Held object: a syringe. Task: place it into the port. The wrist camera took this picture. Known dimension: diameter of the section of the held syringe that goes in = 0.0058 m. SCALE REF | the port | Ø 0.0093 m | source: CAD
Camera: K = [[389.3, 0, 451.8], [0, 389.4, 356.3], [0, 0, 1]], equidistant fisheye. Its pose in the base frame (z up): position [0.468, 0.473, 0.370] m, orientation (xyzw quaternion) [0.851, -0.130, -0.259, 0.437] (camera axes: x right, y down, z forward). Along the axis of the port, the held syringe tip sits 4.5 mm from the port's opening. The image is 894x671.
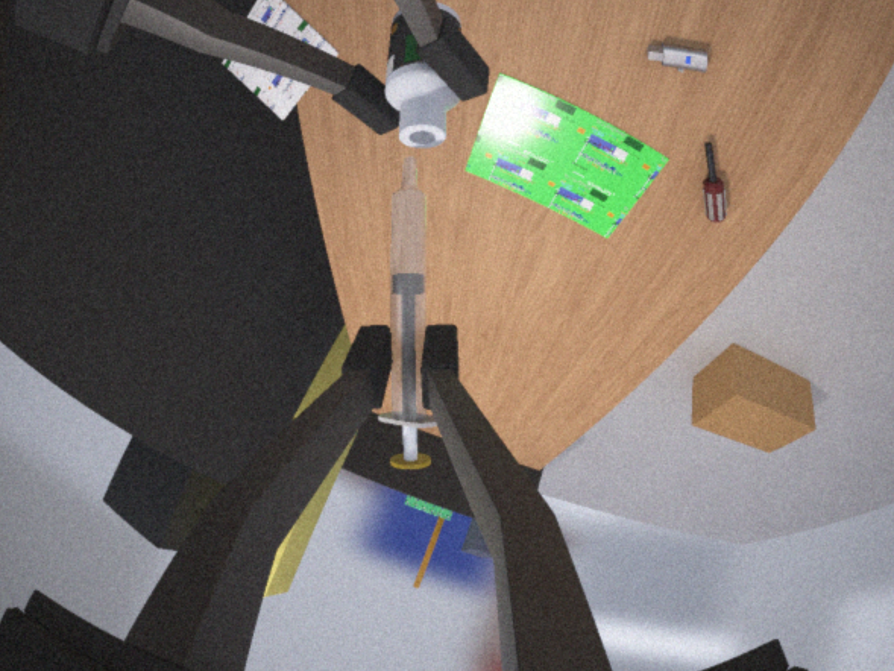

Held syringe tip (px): (410, 159)
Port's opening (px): (422, 137)
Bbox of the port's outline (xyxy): [408, 130, 435, 144]
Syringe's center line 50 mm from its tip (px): (408, 295)
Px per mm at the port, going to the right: 2.9
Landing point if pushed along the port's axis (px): (410, 148)

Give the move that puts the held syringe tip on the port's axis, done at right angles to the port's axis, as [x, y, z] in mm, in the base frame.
[8.3, 3.0, 2.2]

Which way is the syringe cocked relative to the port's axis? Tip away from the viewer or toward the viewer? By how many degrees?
Toward, 2.1°

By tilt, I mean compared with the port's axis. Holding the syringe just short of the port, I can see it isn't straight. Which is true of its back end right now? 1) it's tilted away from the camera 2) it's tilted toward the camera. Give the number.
1

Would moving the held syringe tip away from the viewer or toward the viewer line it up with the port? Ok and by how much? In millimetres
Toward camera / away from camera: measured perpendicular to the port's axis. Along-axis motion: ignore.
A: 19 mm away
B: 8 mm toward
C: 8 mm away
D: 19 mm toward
B

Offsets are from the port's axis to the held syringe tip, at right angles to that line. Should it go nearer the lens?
Yes
